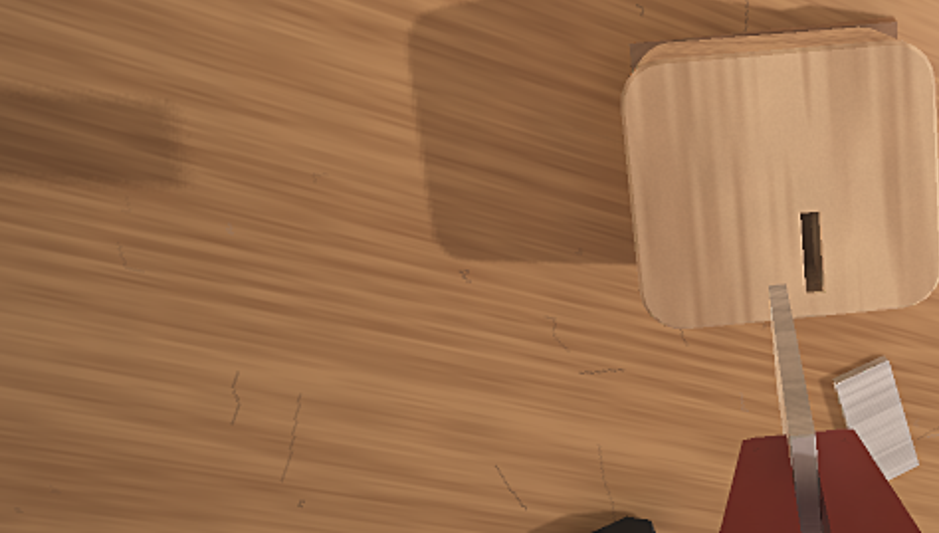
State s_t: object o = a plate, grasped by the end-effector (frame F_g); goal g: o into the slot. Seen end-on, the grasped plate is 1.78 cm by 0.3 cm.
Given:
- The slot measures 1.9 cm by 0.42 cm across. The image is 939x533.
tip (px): (781, 333)
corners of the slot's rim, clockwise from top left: (800, 213), (819, 212), (824, 291), (805, 293)
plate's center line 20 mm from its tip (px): (792, 407)
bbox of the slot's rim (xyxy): [800, 212, 824, 293]
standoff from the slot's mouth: 41 mm
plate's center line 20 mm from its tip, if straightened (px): (796, 407)
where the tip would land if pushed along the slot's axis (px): (762, 240)

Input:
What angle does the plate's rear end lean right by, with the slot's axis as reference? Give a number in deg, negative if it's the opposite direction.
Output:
-1

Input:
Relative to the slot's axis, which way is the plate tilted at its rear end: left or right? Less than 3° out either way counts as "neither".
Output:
neither

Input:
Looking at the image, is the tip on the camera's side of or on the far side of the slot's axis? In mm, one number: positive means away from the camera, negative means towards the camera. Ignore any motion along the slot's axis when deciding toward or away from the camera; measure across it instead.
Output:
-6

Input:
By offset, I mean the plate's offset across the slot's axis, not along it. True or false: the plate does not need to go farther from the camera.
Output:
False

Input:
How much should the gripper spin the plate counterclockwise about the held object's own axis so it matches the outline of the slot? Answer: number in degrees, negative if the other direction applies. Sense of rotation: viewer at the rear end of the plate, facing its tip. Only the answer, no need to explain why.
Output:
-1

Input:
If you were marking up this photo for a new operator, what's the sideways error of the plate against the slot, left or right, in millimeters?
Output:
Left, 10 mm

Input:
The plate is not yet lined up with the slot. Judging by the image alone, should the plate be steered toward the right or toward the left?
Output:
Toward the right
